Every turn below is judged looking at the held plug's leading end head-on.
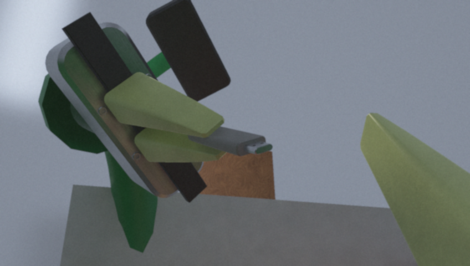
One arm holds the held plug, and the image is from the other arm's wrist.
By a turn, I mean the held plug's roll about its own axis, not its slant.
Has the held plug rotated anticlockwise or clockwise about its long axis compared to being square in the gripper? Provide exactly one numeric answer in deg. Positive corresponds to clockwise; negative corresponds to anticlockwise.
25
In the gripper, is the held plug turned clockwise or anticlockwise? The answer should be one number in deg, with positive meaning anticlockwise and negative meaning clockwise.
-25
